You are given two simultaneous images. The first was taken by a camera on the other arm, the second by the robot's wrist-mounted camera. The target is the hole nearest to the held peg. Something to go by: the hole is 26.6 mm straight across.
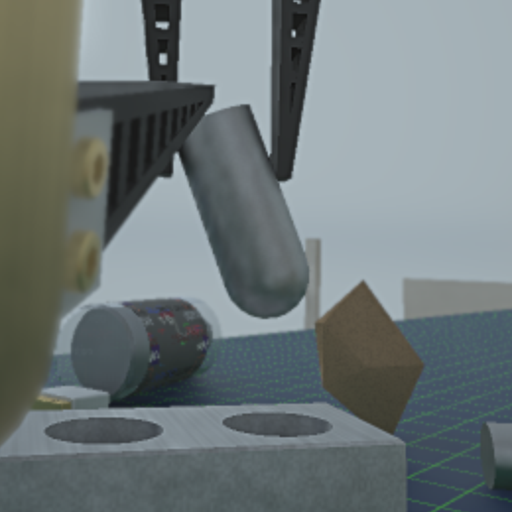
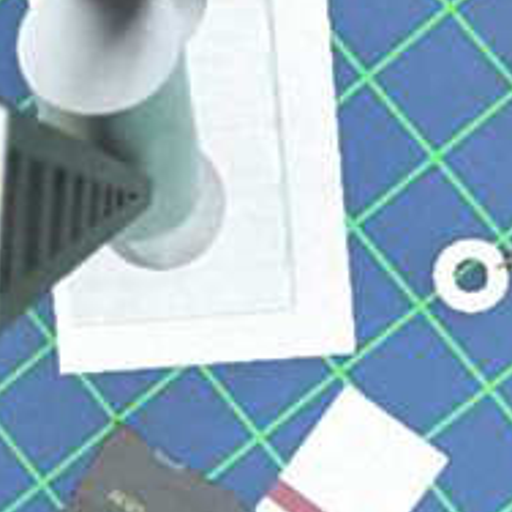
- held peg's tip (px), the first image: [281, 315]
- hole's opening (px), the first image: [277, 423]
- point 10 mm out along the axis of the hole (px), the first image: [278, 379]
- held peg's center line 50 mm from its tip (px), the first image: [213, 128]
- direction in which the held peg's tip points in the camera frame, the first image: [0.34, 0.92, -0.17]
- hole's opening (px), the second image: [159, 203]
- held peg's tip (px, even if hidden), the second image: [146, 202]
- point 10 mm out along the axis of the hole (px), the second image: [150, 201]
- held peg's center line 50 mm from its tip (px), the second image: [102, 50]
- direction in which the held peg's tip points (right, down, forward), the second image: [0.08, 0.35, 0.93]
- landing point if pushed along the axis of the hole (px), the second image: [168, 208]
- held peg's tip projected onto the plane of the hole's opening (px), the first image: [279, 422]
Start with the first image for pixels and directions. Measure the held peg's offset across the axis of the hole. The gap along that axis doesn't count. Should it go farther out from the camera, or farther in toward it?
Farther in toward the camera, 2.0 mm.
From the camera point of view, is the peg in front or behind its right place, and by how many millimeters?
Behind, 2.0 mm
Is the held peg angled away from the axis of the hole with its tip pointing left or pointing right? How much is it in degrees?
right, 22 deg
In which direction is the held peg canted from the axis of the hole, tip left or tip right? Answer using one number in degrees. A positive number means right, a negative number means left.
22
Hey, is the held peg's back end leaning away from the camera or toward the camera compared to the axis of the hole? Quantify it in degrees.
toward, 3 deg
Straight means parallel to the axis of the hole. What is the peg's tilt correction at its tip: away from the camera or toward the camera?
The tip needs 3° toward the camera.
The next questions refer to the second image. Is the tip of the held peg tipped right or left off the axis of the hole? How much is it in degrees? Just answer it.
left, 2 deg
